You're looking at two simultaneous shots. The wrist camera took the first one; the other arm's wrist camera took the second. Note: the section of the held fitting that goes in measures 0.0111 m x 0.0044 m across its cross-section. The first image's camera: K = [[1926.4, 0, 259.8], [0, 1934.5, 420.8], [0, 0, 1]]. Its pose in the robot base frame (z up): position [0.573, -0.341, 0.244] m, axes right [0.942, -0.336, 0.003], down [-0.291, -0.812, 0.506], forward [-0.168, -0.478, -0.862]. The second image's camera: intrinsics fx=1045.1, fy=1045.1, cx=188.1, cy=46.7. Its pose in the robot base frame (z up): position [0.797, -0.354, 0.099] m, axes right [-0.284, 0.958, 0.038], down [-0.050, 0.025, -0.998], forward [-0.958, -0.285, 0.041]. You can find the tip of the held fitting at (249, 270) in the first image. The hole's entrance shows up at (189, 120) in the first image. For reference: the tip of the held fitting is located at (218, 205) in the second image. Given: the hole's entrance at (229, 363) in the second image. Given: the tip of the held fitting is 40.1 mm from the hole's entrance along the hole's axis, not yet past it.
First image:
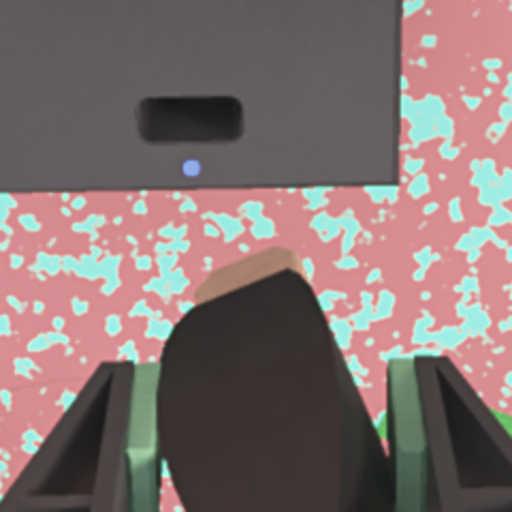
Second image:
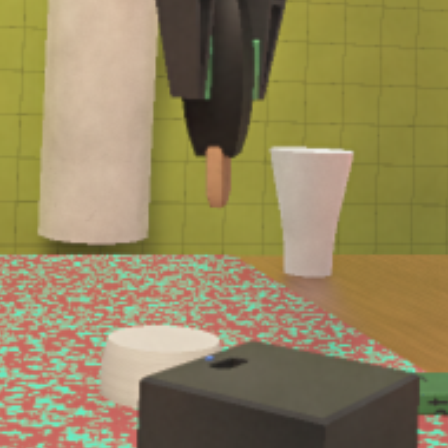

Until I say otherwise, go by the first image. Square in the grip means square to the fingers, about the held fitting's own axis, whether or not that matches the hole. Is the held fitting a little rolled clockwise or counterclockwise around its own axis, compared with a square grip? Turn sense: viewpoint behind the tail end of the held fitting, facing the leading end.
counterclockwise
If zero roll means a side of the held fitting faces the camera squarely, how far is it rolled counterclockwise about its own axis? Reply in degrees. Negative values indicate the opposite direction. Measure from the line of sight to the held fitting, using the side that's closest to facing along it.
14
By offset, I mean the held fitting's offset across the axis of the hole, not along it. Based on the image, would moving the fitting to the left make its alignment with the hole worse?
No
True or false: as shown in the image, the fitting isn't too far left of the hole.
True
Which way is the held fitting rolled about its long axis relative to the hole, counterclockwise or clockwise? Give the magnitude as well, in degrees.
21 degrees counterclockwise
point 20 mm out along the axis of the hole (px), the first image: (184, 189)
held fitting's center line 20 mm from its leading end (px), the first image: (264, 366)
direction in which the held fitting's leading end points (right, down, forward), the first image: [-0.08, -0.50, 0.86]
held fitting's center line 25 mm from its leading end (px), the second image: (218, 104)
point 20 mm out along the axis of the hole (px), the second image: (232, 283)
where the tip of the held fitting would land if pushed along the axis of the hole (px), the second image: (212, 368)
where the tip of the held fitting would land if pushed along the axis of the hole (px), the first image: (249, 120)
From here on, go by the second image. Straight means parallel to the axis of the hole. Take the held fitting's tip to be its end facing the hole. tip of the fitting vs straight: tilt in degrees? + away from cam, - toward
+4°
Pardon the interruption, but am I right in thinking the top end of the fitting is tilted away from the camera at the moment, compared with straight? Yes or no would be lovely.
No
